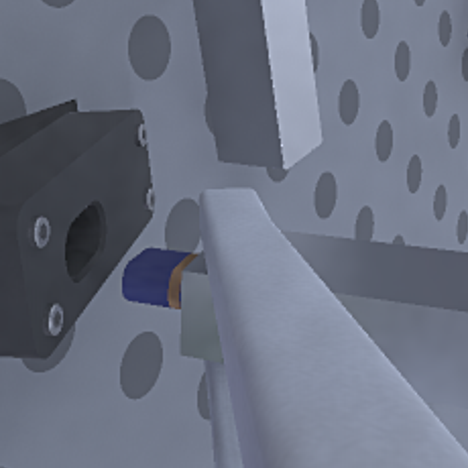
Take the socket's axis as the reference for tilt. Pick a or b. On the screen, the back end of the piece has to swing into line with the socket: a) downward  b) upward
b
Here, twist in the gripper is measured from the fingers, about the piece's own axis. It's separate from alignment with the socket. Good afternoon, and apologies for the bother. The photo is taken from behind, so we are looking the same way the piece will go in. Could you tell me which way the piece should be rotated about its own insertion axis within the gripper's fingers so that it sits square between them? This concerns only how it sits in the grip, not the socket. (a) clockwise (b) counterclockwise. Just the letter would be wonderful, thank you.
b
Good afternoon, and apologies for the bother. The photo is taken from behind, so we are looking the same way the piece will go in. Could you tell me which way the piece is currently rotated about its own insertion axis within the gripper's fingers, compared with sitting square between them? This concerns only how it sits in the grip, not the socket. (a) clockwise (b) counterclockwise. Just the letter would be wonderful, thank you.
a
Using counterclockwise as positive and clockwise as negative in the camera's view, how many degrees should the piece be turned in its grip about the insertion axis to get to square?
+8°
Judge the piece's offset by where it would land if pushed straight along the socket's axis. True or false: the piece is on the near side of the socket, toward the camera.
False
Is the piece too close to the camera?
No.
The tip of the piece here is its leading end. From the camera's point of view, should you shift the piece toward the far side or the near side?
The near side
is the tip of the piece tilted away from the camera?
yes
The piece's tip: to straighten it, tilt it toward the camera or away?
Toward, by 2°.
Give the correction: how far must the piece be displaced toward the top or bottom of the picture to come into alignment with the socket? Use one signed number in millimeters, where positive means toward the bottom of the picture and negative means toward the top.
-6 mm
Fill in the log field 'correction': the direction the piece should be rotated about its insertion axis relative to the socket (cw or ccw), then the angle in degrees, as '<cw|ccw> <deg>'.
ccw 8
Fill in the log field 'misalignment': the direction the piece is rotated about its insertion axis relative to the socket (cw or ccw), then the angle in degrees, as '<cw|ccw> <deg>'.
cw 8
